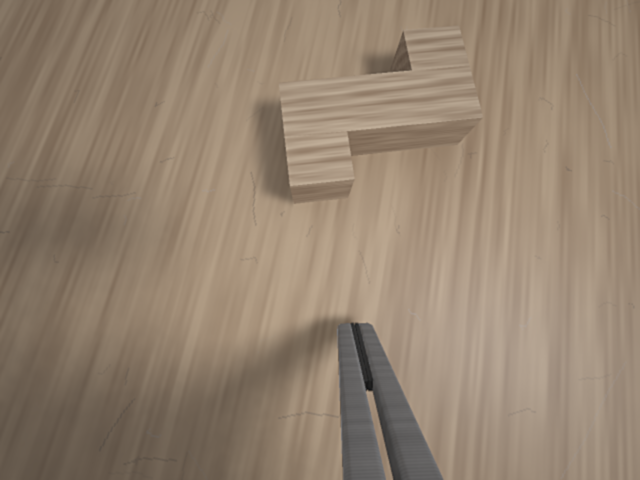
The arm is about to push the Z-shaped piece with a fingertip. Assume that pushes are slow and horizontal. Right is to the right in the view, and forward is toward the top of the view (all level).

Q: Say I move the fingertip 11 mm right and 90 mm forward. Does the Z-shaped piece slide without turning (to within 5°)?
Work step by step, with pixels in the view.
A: The push goes from [354, 327] to [374, 122].
In the view, it goes mostly up.
The center of mass is at [374, 116]. Projected to the push's height, it's at [373, 120].
The push's line passes through the center of mass.
Pushing up, through the center of mass, slides it with almost no turn.
Answer: Yes.
